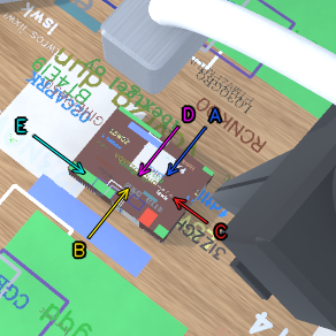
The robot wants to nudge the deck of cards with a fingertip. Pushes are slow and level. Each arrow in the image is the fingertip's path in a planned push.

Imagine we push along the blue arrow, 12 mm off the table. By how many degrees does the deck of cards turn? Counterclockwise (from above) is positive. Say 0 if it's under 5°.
-21
